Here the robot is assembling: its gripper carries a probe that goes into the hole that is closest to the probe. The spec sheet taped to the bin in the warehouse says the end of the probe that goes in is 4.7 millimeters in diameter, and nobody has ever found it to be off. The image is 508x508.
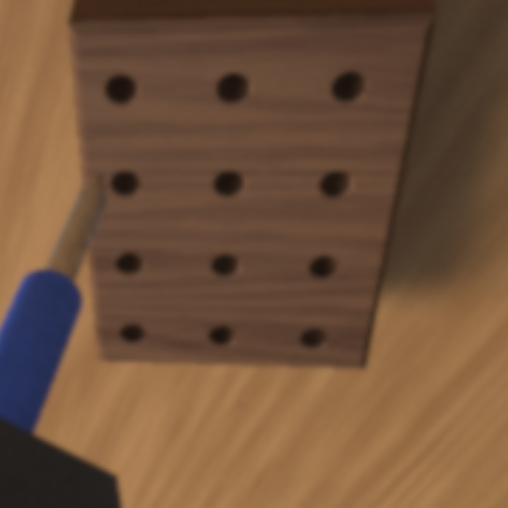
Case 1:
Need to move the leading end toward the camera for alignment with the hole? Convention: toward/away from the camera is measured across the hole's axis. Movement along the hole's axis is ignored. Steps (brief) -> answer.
Leading end at (101, 176), hole at (121, 90)
Gap along the axis ≈ 26.3 mm
Pushed straight in, it lands at (118, 82)
Its miss has a component of 6.8 px toward the camera
Scale that way ≈ 5.33 px/mm
Offset = 6.8 / 5.33 = 1.3 mm
=> No
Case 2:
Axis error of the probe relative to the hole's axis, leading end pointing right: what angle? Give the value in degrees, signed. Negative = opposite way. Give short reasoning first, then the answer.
Leading end at (101, 176)
50 mm back along its center line: (16, 378)
If it were straight, that would be at (58, 411)
The difference has a component of 46.4 px left
At about 7.78 px/mm, that's 46.4 / 7.78 = 6.0 mm
Its tail end leans asin(6.0 / 50) = 7° that way, so its leading end points right
=> 7
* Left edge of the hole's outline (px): (105, 87)
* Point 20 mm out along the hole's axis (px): (108, 159)
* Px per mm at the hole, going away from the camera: 5.3
